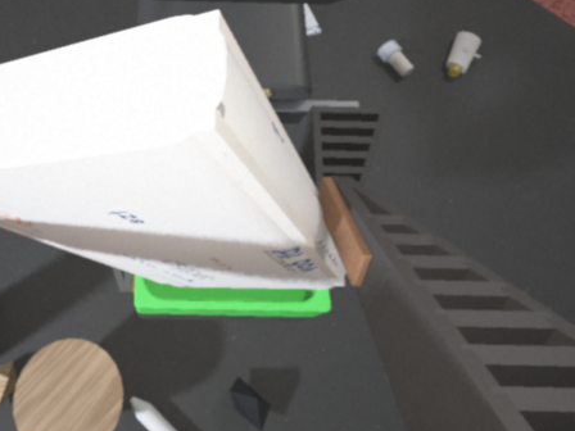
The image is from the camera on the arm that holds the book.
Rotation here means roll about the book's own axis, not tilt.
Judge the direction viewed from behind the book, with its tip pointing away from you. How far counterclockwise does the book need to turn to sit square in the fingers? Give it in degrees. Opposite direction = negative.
4
